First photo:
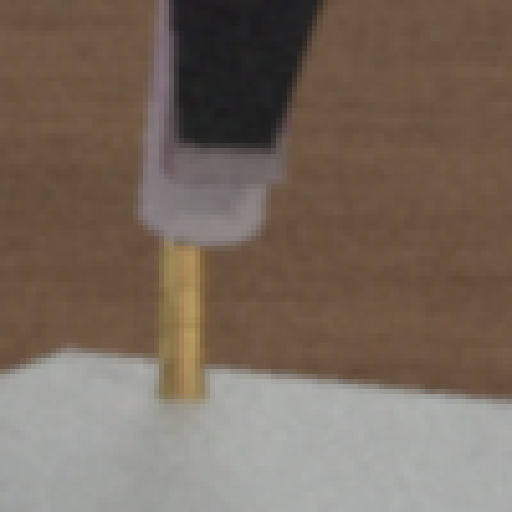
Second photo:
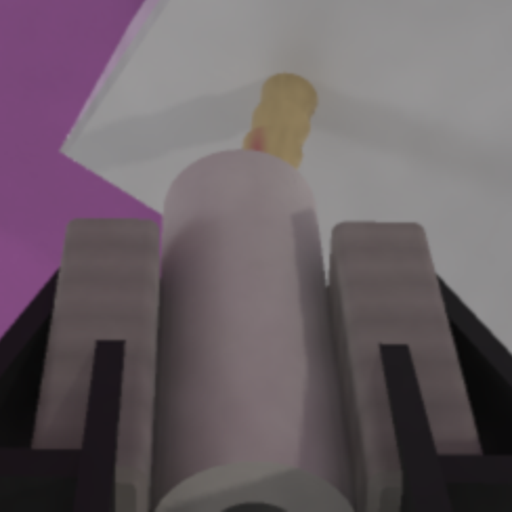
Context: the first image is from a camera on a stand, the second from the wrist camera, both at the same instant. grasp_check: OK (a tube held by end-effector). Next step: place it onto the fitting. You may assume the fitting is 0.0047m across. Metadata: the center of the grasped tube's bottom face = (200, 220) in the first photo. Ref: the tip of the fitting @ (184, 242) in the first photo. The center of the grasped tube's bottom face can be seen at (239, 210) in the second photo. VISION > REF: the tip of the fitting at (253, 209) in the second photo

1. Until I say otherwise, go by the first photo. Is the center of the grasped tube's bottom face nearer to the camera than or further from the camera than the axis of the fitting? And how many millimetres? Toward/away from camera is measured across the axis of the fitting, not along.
further, 0.7 mm

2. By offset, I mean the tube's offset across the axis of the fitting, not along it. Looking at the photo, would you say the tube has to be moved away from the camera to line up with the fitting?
No

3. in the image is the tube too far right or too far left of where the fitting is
too far right

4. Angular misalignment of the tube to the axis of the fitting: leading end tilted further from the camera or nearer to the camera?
further

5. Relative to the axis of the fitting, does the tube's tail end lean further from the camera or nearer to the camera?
nearer
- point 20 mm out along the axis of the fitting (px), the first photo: (188, 10)
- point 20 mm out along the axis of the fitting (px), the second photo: (178, 445)
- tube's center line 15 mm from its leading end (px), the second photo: (246, 375)
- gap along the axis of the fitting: 1.8 mm
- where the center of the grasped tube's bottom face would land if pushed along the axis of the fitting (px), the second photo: (245, 193)
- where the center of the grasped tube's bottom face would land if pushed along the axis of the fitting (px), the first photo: (200, 241)
